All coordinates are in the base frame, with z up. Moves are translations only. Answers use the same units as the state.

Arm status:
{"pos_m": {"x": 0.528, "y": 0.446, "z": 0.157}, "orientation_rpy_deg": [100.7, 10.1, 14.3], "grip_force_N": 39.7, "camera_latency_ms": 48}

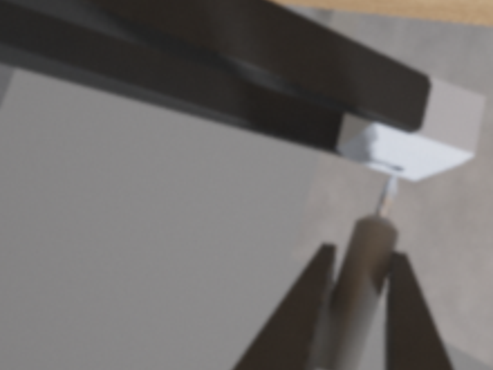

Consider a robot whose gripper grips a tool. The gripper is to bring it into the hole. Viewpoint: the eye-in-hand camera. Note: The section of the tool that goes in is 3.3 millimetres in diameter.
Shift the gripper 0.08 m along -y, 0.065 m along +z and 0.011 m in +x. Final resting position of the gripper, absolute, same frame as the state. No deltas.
{"x": 0.539, "y": 0.366, "z": 0.222}
